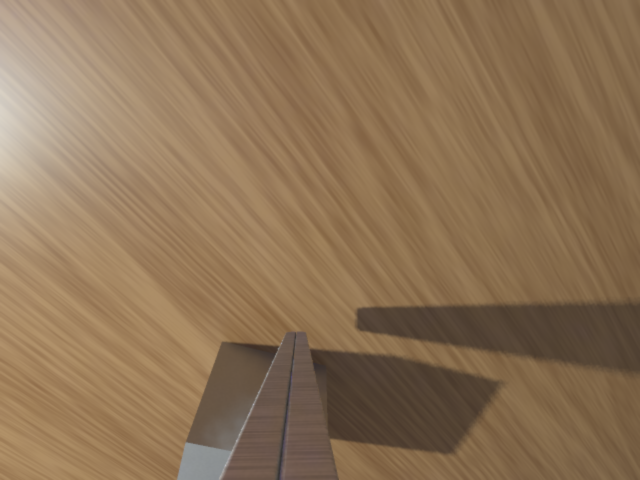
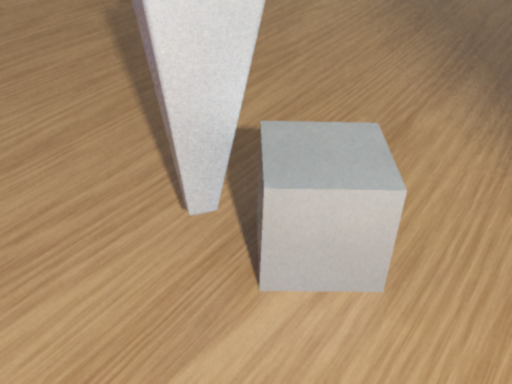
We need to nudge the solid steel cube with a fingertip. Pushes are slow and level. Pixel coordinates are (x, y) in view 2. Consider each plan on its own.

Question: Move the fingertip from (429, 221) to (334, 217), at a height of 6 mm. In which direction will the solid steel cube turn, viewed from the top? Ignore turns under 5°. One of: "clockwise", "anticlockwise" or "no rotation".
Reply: anticlockwise

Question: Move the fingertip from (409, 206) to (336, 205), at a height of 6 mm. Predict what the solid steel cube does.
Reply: It slides, and turns counterclockwise by about 30° (seen from above).

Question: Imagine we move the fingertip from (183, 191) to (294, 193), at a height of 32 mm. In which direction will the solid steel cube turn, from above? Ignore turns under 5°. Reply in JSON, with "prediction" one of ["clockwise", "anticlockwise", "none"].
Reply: {"prediction": "anticlockwise"}

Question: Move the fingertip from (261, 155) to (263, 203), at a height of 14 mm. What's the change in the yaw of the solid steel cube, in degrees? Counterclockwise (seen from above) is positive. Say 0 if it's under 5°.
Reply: 25

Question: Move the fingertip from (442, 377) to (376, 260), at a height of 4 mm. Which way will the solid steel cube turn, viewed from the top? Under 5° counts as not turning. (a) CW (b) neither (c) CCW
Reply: c

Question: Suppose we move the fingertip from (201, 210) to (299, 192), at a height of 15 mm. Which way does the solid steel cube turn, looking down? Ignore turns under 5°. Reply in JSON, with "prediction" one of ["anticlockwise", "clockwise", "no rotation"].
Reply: {"prediction": "clockwise"}

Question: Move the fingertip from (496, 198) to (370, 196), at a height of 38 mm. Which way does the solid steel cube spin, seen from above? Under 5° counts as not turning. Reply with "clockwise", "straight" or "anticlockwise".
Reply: clockwise

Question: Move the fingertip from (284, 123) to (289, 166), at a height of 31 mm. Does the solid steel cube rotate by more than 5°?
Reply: Yes
